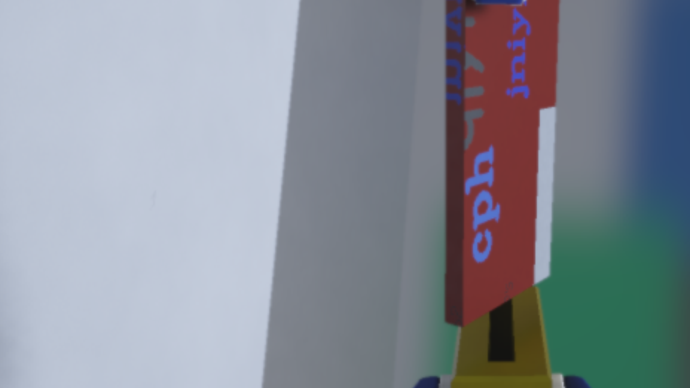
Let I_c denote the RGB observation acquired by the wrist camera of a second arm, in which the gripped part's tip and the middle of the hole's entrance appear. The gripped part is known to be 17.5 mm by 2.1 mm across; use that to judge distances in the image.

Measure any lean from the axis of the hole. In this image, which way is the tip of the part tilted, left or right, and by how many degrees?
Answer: Left, 2 degrees
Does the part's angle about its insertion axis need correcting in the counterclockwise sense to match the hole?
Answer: Yes.
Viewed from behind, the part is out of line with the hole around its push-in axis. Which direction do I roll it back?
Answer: Counterclockwise
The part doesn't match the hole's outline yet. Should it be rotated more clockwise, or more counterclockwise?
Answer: It should be rotated more counterclockwise.
